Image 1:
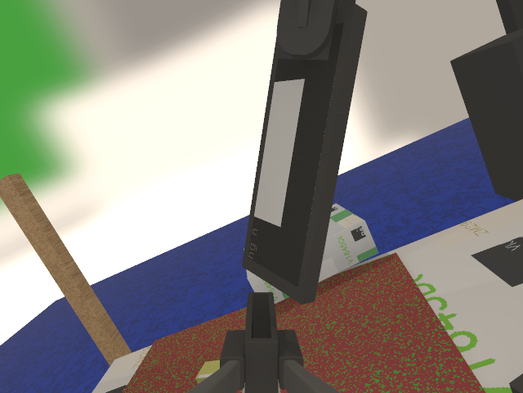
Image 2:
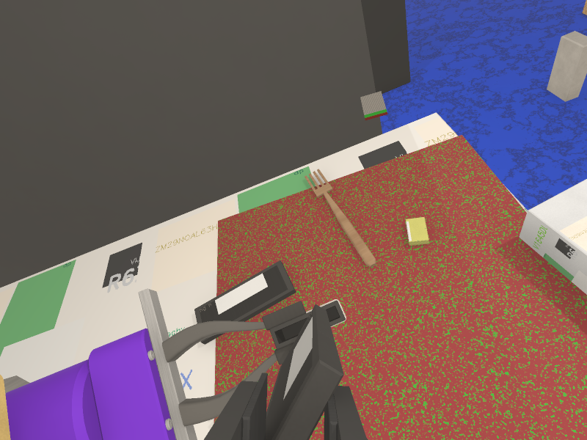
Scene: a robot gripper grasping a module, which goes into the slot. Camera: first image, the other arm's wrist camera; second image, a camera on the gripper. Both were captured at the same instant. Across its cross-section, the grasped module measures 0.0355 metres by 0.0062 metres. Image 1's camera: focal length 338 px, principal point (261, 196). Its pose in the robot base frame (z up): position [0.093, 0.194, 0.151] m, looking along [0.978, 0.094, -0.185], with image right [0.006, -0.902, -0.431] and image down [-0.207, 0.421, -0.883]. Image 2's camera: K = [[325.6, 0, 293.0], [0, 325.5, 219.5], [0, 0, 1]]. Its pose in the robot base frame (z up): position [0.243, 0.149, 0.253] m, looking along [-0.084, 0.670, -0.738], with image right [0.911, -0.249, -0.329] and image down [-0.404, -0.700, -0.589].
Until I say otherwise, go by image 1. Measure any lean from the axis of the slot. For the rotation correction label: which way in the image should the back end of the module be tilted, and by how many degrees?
Left, 9°

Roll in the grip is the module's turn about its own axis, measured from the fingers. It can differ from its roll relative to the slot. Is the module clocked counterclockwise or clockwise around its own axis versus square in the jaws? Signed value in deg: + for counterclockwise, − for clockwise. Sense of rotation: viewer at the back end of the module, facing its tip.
-28

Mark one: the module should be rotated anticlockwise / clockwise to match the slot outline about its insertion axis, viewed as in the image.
clockwise

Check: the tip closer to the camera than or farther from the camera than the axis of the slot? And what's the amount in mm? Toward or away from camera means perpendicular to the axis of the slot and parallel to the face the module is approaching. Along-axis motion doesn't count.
3.1 mm closer

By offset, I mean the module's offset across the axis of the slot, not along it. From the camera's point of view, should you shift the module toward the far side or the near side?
The far side
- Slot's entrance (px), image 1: (260, 312)
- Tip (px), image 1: (274, 283)
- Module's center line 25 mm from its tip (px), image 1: (285, 218)
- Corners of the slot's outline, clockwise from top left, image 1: (252, 293), (268, 293), (271, 338), (251, 338)
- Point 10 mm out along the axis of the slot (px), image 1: (260, 288)
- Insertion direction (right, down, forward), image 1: [0.00, 0.99, 0.12]
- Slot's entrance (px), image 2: (307, 324)
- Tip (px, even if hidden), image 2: (303, 338)
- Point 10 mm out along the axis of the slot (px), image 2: (305, 325)
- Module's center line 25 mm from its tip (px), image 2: (301, 352)
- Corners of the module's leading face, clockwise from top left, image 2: (315, 305), (324, 310), (290, 372), (281, 366)
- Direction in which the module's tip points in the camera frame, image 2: [0.06, 0.13, 0.99]
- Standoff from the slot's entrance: 13.3 mm
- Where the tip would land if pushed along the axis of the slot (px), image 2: (305, 336)
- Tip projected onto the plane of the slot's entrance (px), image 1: (274, 316)

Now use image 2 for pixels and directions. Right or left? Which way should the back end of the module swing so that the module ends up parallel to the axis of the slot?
Left

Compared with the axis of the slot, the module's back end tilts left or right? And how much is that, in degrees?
3° right

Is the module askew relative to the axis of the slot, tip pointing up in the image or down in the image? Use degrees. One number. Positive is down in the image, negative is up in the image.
-8

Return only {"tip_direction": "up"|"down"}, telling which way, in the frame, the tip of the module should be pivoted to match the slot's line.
{"tip_direction": "down"}
